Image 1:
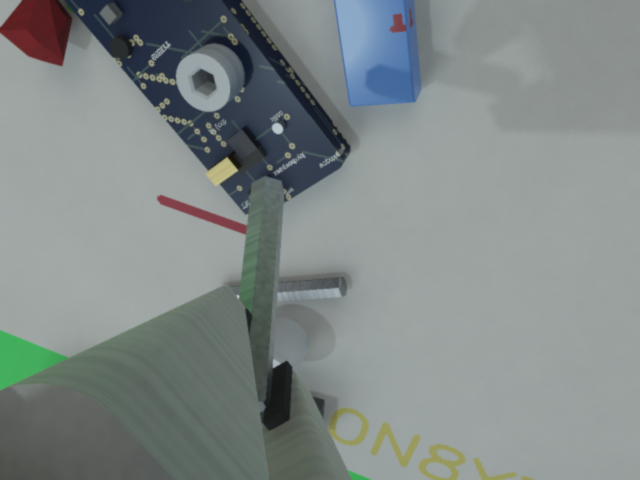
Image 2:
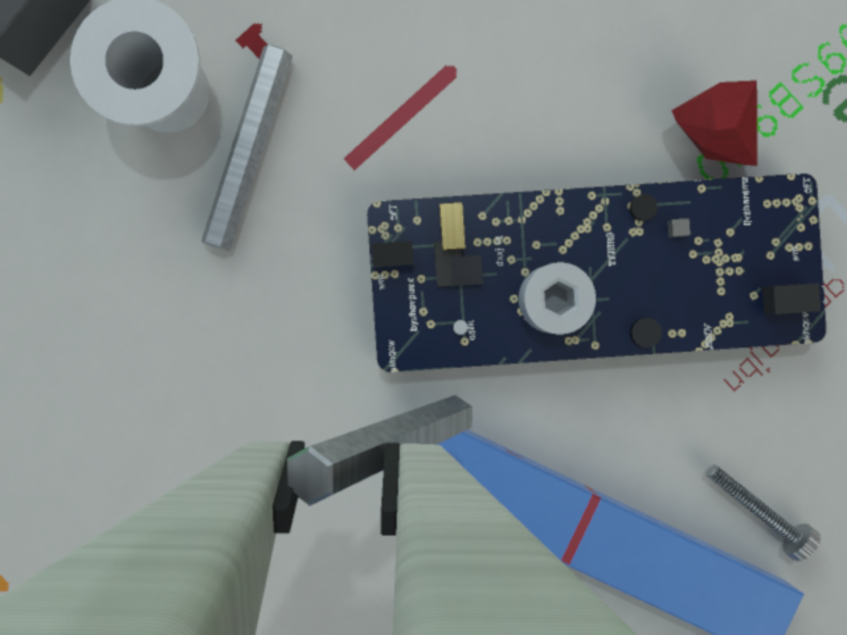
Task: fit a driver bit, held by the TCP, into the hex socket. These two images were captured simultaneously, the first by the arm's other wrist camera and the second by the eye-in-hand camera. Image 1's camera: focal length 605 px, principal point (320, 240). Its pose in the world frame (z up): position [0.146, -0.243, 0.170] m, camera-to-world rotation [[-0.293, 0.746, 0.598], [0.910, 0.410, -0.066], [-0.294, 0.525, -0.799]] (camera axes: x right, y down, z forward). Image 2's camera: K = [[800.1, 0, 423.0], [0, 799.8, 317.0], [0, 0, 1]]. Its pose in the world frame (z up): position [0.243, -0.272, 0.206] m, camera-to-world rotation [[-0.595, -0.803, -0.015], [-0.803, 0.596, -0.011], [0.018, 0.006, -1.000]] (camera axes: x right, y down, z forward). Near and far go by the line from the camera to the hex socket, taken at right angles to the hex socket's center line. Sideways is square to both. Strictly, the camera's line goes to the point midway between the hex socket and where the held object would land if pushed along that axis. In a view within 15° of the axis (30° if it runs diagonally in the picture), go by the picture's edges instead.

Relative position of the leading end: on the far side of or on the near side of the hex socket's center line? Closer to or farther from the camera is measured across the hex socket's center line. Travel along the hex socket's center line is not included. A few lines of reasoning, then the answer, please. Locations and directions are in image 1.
Leading end at (268, 186), hex socket at (202, 83)
Gap along the axis ≈ 37.2 mm
Pushed straight in, it lands at (317, 125)
Its miss has a component of 57.4 px to the near side
Scale that way ≈ 3.1 px/mm
Offset = 57.4 / 3.1 = 18.5 mm
Answer: near side

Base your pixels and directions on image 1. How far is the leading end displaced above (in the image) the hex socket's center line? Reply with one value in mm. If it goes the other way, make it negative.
-29.4

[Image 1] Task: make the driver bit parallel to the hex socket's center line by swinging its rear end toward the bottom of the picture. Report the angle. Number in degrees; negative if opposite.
-24
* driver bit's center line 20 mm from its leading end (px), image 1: (262, 257)
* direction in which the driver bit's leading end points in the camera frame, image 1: [0.01, -0.79, 0.62]
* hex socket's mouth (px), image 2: (560, 298)
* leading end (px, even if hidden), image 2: (456, 415)
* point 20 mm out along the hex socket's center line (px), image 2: (578, 296)
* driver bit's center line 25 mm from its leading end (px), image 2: (399, 438)
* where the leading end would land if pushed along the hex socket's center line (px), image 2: (446, 394)

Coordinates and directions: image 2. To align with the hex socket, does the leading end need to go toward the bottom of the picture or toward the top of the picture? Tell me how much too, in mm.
up, 22.5 mm

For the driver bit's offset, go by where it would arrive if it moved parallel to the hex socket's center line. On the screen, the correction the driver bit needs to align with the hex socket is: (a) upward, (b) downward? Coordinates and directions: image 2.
(a) upward
